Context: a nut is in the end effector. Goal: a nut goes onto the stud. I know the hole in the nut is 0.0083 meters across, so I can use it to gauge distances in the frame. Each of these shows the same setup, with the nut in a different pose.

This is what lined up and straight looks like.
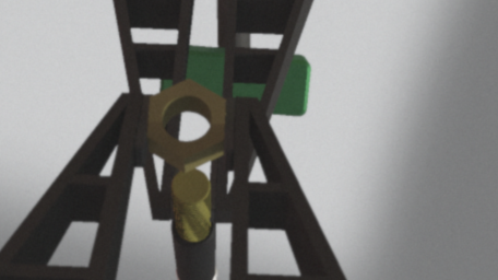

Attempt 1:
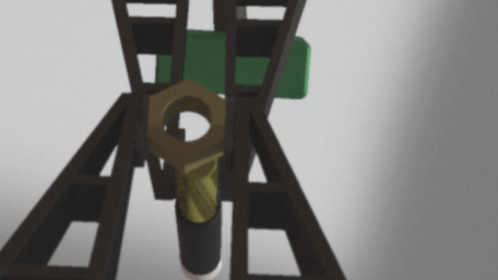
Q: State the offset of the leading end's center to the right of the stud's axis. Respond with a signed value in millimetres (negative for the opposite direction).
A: -1.3
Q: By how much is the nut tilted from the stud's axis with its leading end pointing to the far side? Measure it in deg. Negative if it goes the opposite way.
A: 0
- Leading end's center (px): (187, 134)
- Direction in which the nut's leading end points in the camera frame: [-0.01, 0.40, 0.92]

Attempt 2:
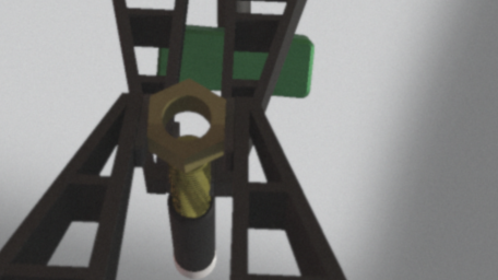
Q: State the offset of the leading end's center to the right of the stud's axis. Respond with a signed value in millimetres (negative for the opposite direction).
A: 0.0
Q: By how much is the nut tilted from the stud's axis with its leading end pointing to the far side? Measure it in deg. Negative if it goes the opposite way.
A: 0
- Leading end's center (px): (187, 133)
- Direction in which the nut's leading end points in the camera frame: [-0.02, 0.40, 0.91]

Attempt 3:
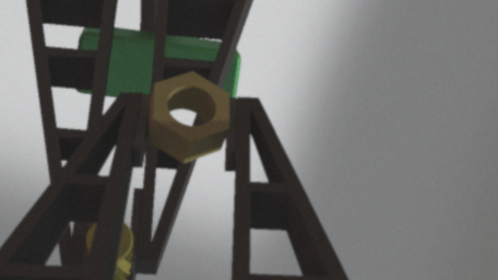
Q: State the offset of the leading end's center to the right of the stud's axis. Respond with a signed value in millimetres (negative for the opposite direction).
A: 10.3
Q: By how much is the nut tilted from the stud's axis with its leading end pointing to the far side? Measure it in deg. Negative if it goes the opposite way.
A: -16
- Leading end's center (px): (184, 128)
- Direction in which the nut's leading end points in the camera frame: [-0.22, 0.57, 0.79]

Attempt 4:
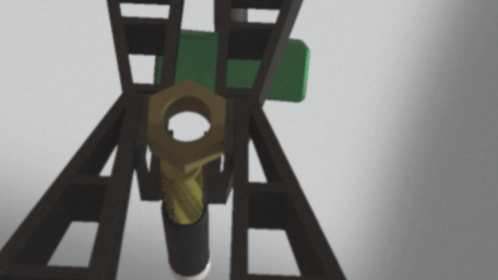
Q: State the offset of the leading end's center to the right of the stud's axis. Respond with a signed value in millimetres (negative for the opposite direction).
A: 1.6
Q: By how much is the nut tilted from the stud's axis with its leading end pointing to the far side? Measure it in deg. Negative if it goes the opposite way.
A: 0
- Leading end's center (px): (187, 134)
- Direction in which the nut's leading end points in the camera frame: [-0.01, 0.40, 0.92]

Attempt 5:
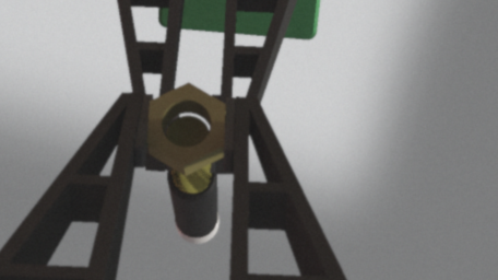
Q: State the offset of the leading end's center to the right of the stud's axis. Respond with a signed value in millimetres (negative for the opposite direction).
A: 0.0
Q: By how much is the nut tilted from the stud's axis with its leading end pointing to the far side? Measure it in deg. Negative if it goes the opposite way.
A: 0
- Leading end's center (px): (187, 135)
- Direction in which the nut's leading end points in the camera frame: [0.00, 0.31, 0.95]

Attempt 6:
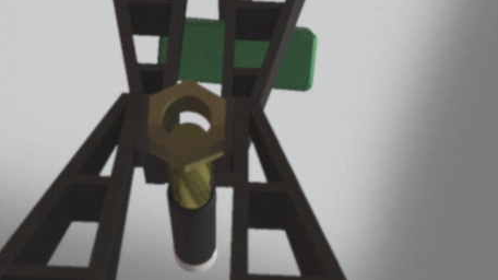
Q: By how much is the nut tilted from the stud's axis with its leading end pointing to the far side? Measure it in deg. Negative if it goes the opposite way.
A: 0
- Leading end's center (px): (187, 134)
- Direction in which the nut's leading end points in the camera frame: [-0.01, 0.40, 0.92]
